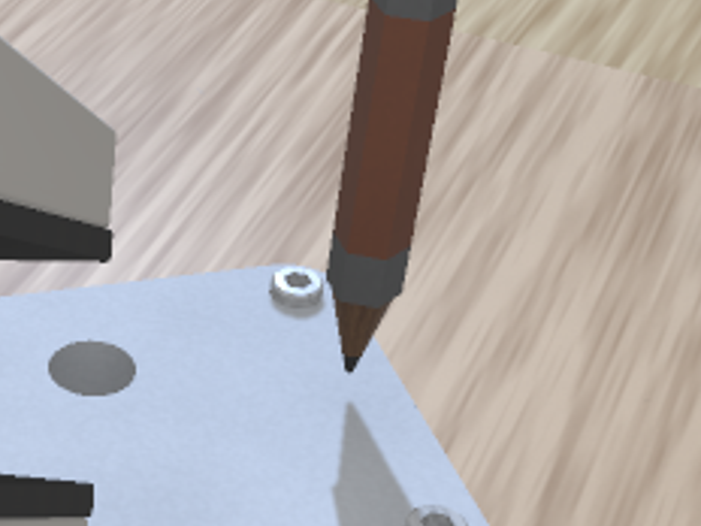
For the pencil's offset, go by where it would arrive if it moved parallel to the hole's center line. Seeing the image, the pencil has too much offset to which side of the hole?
The right
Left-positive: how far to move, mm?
25.7 mm
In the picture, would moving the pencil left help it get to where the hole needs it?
Yes
